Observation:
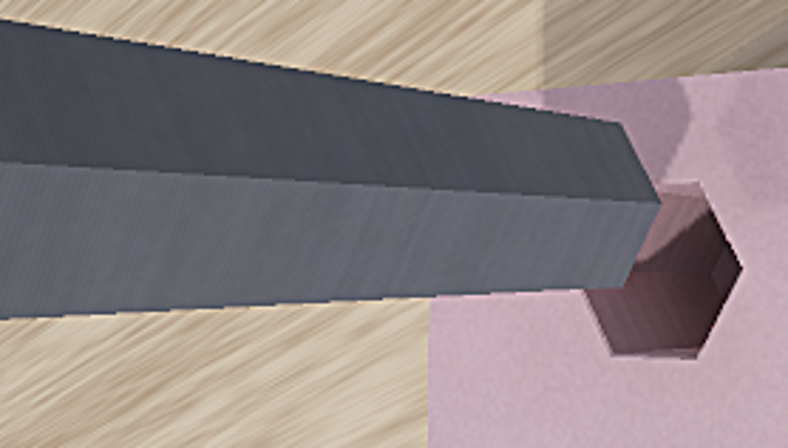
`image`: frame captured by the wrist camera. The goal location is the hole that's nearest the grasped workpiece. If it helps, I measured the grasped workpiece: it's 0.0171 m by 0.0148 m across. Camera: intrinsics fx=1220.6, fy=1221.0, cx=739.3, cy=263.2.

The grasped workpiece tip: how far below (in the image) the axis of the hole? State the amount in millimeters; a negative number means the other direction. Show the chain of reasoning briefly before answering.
Tip at (582, 206), hole at (653, 269)
Gap along the axis ≈ 11.8 mm
Pushed straight in, it lands at (650, 213)
Its miss has a component of 55.1 px up in the image
Scale that way ≈ 9.98 px/mm
Offset = 55.1 / 9.98 = 5.5 mm
Answer: -5.5
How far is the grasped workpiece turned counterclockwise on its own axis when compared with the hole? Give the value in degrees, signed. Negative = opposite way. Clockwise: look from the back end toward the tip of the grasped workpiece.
0
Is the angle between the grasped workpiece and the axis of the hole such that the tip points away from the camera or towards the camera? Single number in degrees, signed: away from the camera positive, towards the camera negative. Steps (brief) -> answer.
If it were straight, the grasped workpiece would be seen about 36° from end-on
It's seen about 34° from end-on
Its back end leans 36 - 34 = 2° towards the camera, so its tip points away from the camera
Answer: +2
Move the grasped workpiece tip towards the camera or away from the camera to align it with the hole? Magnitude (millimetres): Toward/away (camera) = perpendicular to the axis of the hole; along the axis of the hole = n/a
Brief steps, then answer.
Tip at (582, 206), hole at (653, 269)
Gap along the axis ≈ 11.8 mm
Pushed straight in, it lands at (650, 213)
Its miss has a component of 7.3 px away from the camera
Scale that way ≈ 8.46 px/mm
Offset = 7.3 / 8.46 = 0.9 mm
Answer: 0.9 mm towards
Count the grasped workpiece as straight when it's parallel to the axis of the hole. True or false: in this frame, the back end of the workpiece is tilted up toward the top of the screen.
False
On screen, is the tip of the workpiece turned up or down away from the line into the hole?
up
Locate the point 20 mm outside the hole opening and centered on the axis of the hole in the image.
(529, 264)
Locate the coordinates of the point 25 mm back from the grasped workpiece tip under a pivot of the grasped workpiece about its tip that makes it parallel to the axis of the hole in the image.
(384, 184)
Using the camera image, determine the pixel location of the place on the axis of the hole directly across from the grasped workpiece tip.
(585, 266)
